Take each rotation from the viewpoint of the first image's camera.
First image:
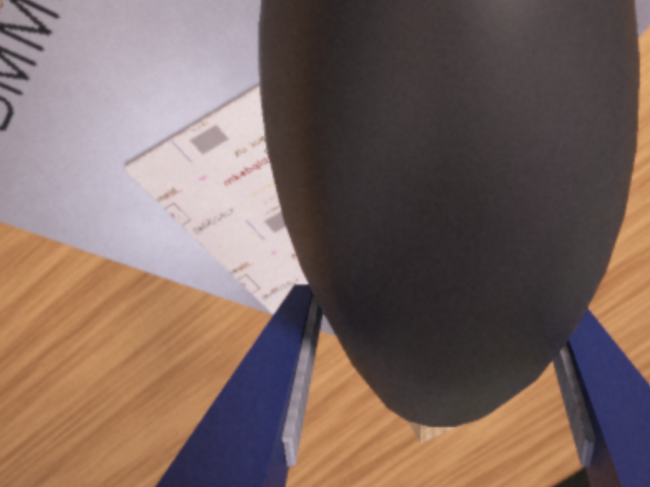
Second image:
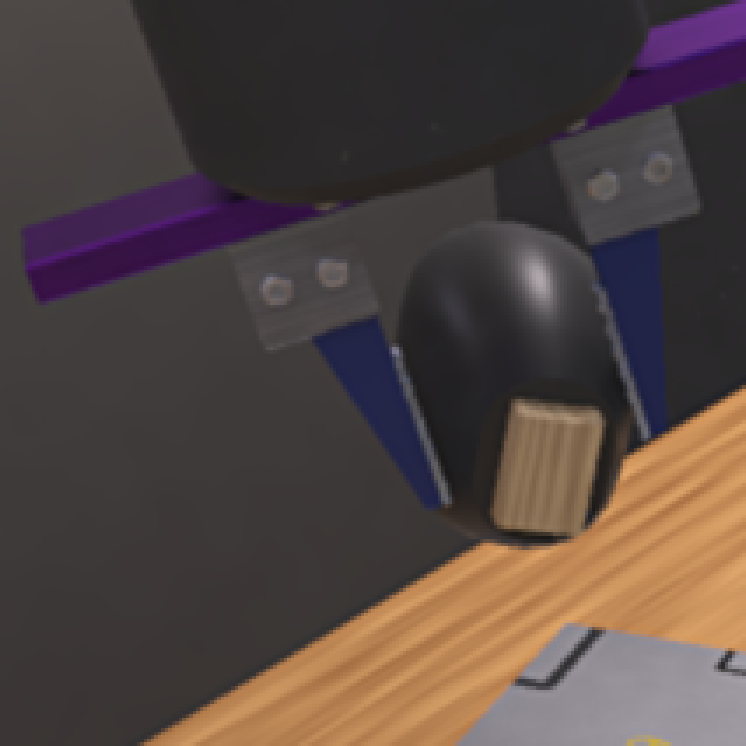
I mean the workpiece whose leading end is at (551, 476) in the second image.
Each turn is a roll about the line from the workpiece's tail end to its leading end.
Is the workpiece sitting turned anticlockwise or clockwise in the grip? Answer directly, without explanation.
Anticlockwise
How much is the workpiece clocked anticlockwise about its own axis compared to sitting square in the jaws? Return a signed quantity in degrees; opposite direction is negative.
27
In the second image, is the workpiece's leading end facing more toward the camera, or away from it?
Toward
